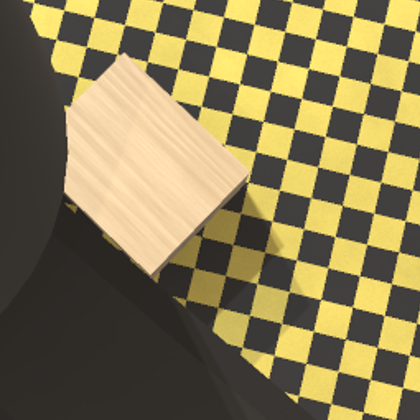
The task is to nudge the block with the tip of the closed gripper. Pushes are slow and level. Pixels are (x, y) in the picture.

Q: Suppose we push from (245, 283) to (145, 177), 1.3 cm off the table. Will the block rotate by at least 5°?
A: No.
